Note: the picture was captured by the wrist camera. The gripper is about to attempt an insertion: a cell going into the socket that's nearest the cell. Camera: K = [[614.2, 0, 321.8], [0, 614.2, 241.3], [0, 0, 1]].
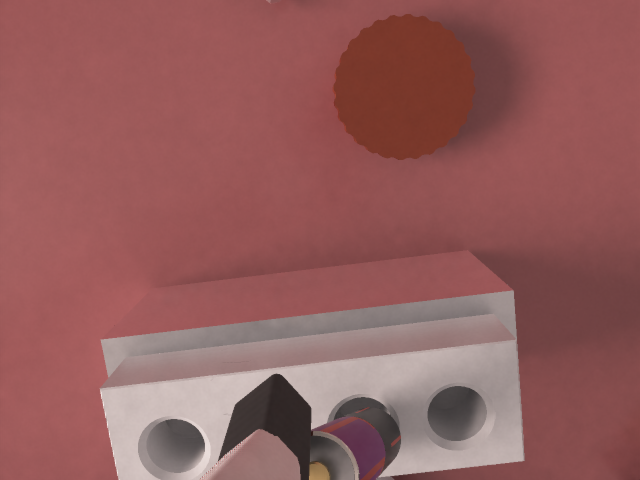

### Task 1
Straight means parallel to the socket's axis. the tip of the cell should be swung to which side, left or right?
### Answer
left

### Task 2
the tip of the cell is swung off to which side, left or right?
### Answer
right

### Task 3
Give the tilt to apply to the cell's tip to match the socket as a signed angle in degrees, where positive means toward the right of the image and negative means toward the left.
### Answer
-12°

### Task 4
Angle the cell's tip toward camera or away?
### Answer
toward

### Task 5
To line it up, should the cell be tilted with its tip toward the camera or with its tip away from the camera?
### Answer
Tilt it 23° with its tip toward the camera.

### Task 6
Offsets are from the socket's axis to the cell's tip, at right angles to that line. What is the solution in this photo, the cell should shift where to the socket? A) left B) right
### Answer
A

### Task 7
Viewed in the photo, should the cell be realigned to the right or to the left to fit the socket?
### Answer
Left

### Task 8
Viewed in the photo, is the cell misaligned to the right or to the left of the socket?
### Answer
Right
